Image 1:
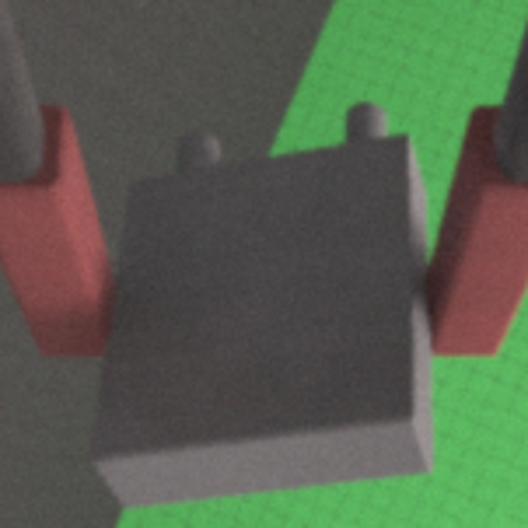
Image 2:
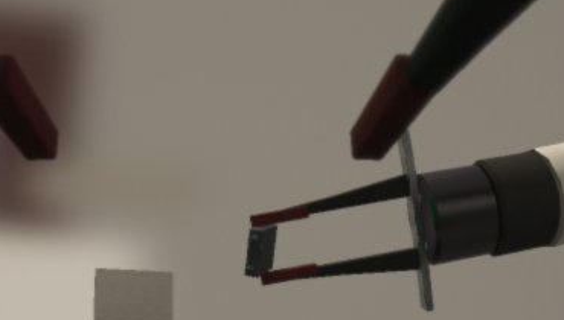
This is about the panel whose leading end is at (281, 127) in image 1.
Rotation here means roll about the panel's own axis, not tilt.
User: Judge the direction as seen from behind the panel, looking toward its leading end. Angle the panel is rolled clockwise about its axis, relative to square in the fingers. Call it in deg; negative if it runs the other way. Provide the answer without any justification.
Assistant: -16
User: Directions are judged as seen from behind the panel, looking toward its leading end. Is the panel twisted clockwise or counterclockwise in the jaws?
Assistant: counterclockwise
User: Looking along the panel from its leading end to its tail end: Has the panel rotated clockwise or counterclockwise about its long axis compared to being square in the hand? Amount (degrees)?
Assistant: clockwise, 16°
